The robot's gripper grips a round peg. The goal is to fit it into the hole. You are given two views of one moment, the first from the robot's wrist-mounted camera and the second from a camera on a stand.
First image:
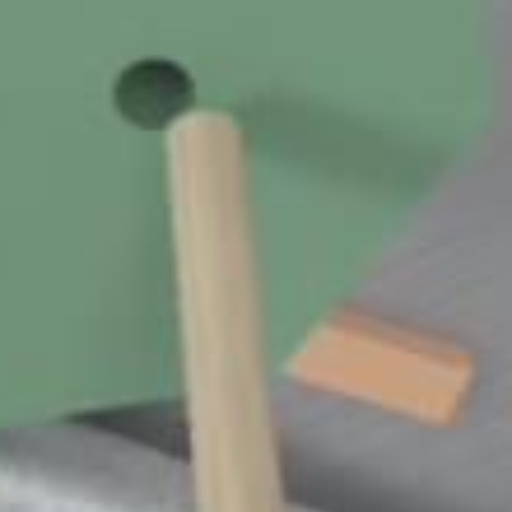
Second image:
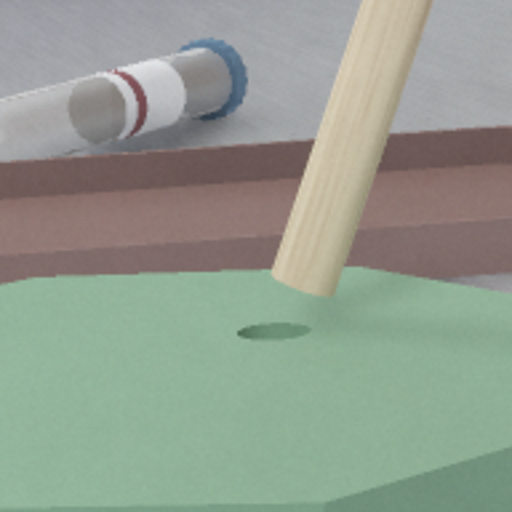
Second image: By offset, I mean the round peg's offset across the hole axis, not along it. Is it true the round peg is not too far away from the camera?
No

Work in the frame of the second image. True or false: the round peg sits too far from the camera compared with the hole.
True

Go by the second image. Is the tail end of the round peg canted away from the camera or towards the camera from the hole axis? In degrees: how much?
Towards, 1°

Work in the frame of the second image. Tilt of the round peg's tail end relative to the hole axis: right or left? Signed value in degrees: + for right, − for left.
+21

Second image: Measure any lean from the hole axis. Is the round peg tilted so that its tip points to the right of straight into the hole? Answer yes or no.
no
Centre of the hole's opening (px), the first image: [154, 95]
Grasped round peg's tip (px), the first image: [202, 135]
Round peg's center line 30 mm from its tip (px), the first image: [234, 446]
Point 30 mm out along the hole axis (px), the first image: [141, 293]
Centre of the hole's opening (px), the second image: [274, 331]
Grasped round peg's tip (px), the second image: [302, 283]
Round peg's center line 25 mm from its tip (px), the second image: [388, 29]
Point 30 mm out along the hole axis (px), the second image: [255, 6]
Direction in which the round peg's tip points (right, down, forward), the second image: [-0.30, 0.94, 0.15]
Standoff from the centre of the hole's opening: 0.36 cm
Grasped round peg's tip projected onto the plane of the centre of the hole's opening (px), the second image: [304, 321]
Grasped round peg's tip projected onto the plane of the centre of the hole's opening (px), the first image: [203, 114]

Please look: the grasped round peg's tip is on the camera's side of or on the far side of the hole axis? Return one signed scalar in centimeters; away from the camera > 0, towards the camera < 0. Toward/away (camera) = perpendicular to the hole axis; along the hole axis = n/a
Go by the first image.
+0.16
